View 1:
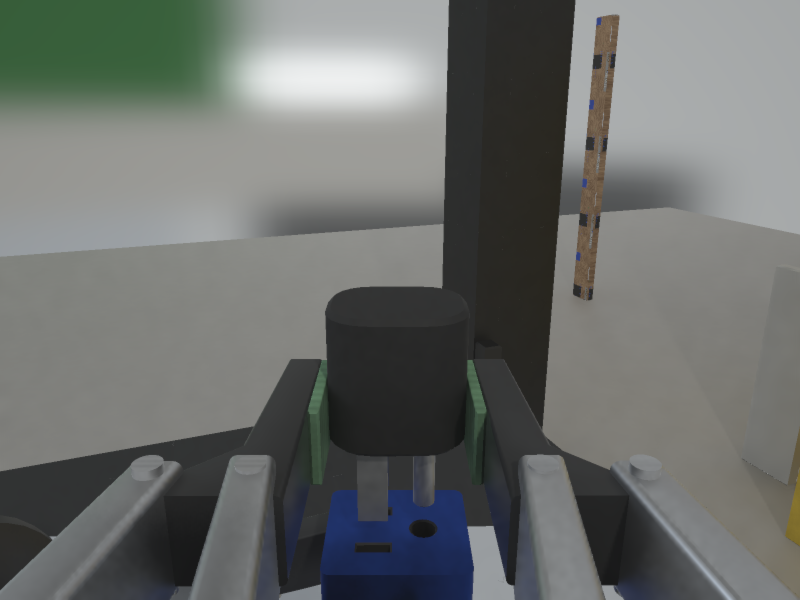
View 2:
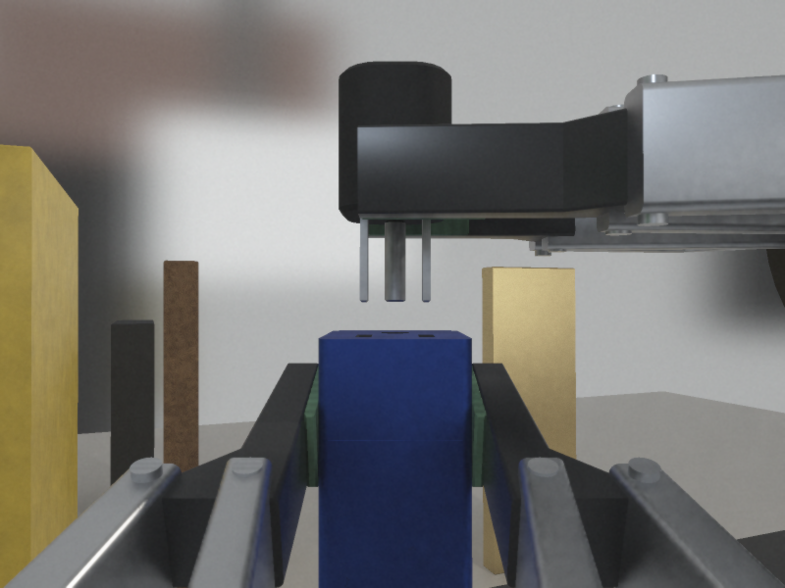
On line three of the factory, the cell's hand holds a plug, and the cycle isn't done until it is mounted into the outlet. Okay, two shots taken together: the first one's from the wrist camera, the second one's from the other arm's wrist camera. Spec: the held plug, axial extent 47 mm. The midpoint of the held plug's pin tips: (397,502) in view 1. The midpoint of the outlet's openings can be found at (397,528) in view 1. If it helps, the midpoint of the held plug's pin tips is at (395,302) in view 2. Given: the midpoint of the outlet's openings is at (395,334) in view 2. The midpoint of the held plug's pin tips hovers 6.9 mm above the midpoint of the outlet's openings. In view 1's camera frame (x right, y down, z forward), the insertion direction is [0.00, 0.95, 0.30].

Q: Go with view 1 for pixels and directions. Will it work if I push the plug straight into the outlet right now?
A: Yes. It's lined up and straight, so slide it straight in.
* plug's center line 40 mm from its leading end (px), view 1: (397,333)
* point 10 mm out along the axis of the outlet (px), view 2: (395,287)
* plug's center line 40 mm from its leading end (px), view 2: (395,115)
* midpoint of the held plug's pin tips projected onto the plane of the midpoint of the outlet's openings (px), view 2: (395,334)
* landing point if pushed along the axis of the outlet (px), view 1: (397,528)
